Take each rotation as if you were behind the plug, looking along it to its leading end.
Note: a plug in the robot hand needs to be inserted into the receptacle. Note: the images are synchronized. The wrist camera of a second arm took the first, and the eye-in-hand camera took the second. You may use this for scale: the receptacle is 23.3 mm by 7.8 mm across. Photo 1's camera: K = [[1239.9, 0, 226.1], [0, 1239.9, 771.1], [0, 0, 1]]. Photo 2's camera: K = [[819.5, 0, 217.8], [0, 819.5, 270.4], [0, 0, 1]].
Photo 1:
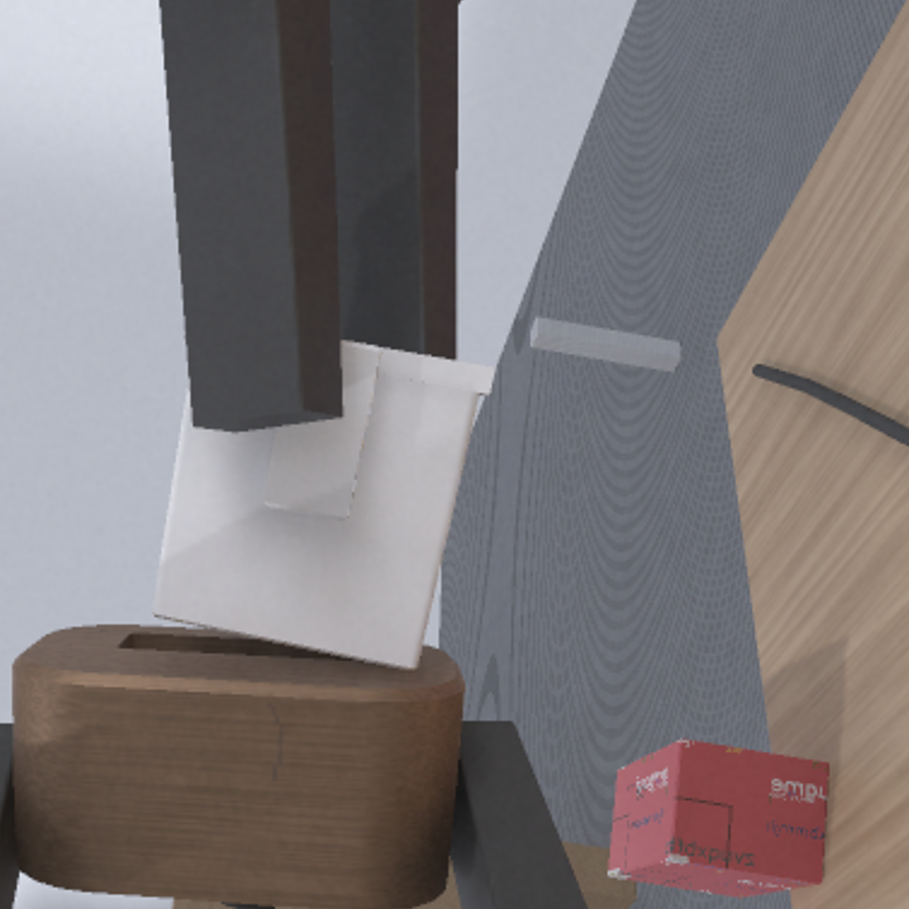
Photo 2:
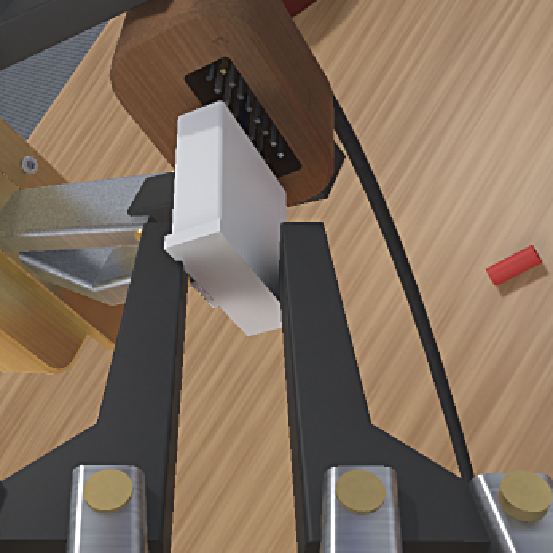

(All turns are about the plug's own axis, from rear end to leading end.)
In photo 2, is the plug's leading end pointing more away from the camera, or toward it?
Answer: Away

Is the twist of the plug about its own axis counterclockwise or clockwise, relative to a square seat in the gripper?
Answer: Counterclockwise

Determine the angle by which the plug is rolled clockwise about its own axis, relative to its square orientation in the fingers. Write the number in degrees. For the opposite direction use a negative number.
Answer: -27
